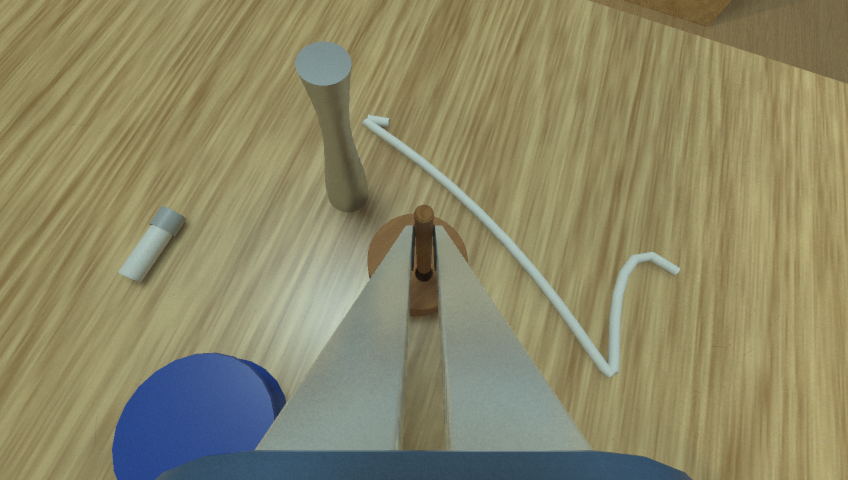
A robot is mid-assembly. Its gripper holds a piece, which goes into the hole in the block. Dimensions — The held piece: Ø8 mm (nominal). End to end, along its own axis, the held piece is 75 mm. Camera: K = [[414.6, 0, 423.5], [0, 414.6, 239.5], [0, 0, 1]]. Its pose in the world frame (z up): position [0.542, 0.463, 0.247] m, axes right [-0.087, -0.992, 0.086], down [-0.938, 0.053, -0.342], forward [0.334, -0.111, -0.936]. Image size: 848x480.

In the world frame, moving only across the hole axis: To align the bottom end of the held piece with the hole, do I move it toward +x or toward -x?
-x
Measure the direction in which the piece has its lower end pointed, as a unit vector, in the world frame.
[-0.02, -0.09, -1.00]
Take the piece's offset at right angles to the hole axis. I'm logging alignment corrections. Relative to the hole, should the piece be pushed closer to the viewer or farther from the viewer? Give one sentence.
It should be pushed closer to the viewer.
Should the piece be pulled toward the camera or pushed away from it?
pulled
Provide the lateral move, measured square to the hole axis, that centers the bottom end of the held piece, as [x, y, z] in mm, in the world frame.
[-3.2, 0.3, 0.0]
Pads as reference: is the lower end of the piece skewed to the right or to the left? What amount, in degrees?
0.0°
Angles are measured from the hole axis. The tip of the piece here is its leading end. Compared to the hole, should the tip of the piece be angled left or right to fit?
Left.
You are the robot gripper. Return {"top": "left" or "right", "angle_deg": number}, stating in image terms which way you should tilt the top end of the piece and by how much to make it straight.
{"top": "right", "angle_deg": 4.9}
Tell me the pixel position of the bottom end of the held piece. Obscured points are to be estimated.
(423, 267)
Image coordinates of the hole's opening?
(423, 272)
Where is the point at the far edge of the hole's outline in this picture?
(426, 265)
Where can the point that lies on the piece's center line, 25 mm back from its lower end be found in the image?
(423, 253)
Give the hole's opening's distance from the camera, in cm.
23.4 cm
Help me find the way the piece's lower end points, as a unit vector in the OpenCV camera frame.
[0.00, 0.35, 0.94]
